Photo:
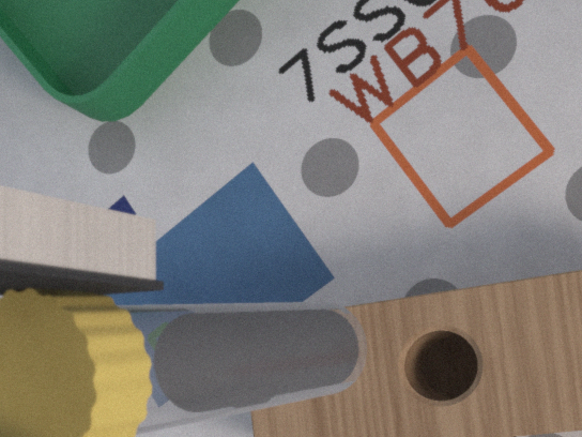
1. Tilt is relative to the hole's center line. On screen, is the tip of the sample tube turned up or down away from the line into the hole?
up

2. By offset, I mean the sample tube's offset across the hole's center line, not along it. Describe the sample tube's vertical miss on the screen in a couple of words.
Too far up

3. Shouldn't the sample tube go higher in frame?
No

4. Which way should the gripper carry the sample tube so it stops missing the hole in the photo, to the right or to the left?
It should carry it to the right.

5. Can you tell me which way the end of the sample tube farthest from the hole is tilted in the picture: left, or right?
Left
